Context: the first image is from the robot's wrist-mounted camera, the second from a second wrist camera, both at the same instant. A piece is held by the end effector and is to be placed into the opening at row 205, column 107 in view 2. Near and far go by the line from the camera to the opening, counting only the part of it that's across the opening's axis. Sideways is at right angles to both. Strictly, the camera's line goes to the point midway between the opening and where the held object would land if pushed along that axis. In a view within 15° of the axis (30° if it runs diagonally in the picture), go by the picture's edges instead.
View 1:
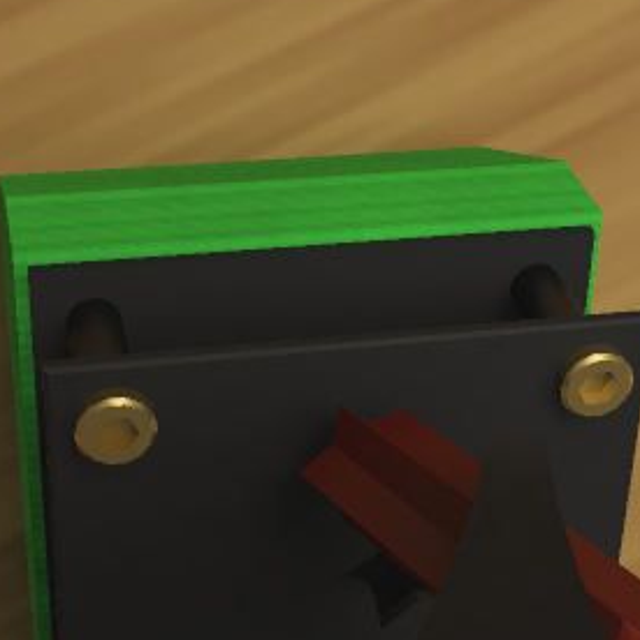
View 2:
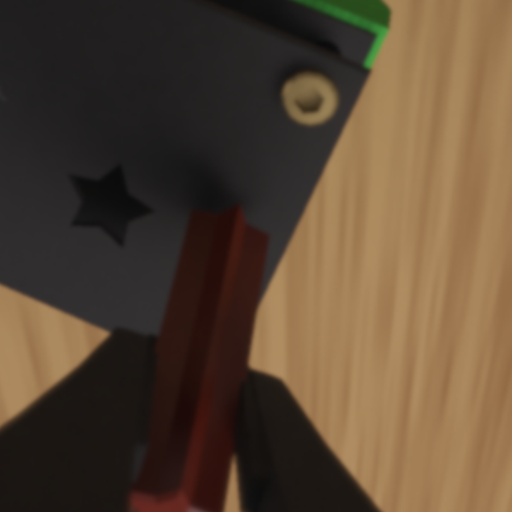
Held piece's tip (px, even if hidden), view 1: (355, 454)
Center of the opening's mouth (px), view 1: (408, 570)
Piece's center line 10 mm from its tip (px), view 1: (417, 503)
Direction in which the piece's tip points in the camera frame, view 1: [-0.52, -0.34, 0.78]
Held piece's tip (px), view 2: (227, 227)
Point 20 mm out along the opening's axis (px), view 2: (52, 279)
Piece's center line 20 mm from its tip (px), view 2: (200, 354)
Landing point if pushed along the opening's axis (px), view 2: (233, 214)
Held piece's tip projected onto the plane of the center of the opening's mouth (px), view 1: (345, 428)
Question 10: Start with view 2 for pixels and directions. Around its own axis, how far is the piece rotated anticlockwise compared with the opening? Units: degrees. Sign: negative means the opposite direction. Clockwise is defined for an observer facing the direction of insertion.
0.0
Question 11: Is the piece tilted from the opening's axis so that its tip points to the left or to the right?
Left
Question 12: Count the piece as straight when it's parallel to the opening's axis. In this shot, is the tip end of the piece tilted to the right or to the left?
It's tilted to the left.
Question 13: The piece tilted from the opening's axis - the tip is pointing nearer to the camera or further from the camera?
Nearer
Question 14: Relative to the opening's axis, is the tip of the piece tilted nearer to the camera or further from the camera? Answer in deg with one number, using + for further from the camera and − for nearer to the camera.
-15.6
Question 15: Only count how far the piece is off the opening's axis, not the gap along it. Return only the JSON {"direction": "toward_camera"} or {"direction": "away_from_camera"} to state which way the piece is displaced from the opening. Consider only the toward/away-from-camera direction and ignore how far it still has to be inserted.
{"direction": "toward_camera"}
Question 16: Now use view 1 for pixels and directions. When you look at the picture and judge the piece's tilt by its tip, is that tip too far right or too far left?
The tip is too far left.
